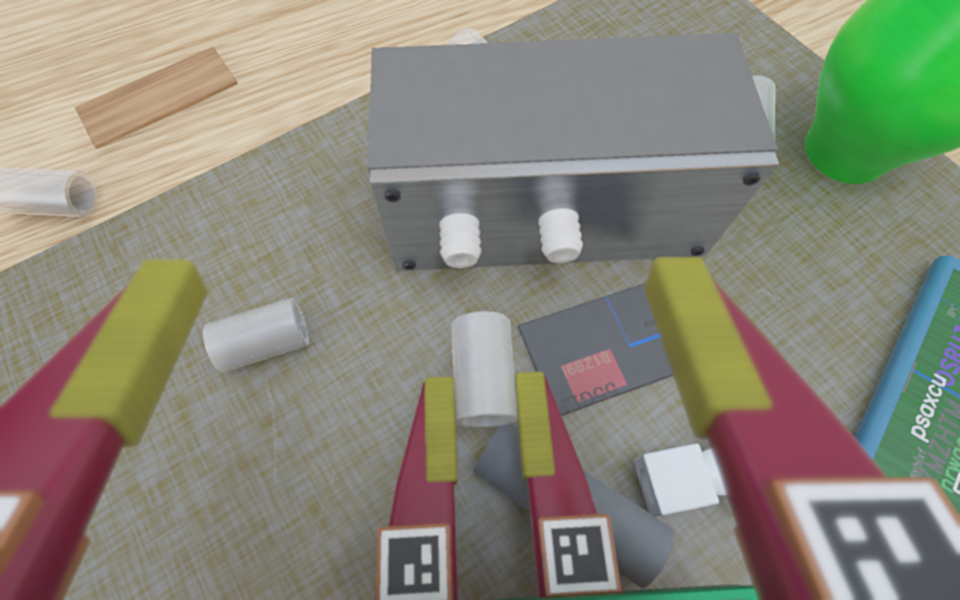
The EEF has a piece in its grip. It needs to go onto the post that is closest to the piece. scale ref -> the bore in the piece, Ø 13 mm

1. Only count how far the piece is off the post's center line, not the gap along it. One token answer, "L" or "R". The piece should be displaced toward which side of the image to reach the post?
L
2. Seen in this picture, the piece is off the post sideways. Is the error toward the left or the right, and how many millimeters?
Toward the right, 4.7 mm
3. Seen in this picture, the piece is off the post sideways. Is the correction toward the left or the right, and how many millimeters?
Toward the left, 4.7 mm
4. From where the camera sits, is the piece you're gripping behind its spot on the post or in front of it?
In front
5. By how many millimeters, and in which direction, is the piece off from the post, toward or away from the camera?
1.0 mm toward the camera
